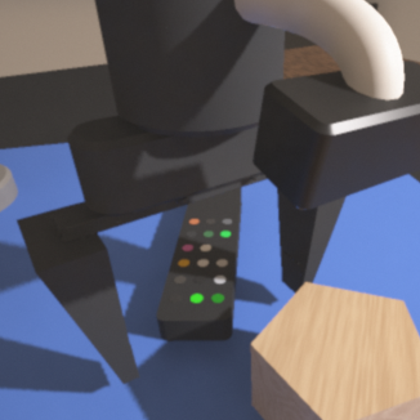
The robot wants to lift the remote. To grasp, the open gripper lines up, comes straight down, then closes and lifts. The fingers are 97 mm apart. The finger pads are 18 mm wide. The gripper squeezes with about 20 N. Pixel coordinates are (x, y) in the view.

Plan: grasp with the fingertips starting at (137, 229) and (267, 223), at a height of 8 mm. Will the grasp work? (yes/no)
yes
